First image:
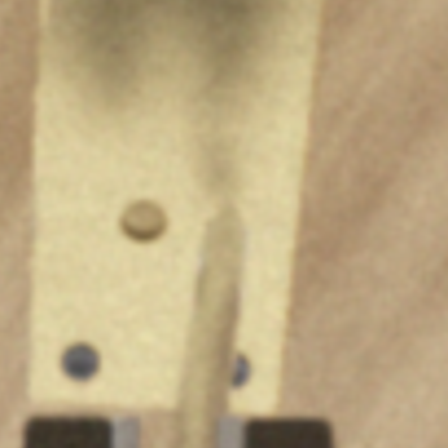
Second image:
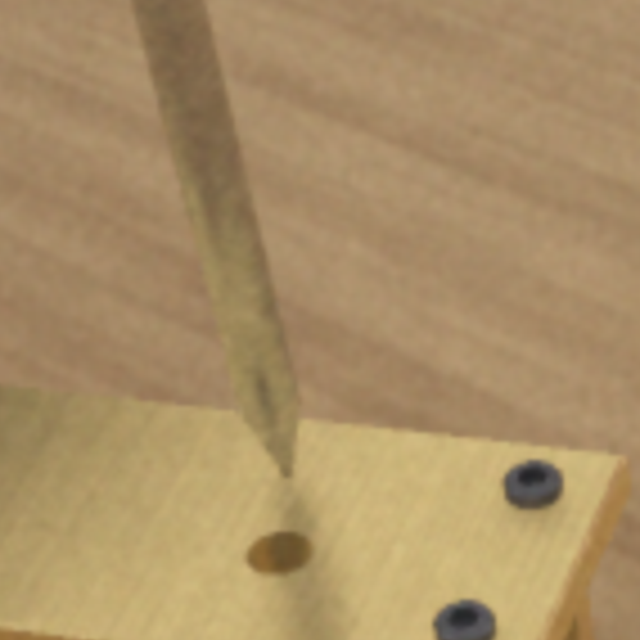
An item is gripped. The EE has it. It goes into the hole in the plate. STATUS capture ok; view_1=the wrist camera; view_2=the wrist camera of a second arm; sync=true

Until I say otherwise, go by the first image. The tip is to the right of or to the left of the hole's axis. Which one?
right
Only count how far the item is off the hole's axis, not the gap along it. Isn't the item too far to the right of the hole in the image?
Yes
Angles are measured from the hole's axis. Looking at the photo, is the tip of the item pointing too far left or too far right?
It's pointing too far right.
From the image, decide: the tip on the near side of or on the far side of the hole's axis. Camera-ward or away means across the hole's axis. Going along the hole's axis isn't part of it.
near side
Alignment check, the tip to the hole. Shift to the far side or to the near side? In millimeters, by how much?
far side, 1.7 mm
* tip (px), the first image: (230, 204)
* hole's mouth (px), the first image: (143, 222)
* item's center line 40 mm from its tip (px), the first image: (201, 409)
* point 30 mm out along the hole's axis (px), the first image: (141, 368)
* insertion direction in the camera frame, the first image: [-0.05, -0.61, 0.79]
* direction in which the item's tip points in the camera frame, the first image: [0.04, -0.61, 0.79]
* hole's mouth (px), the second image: (279, 553)
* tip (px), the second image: (288, 474)
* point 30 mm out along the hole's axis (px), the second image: (200, 186)
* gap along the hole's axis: 0.2 mm
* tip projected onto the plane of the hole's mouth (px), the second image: (288, 476)
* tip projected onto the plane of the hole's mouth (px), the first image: (230, 204)
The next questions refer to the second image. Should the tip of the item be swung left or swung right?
It should be swung left.
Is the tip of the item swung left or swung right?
It's swung right.
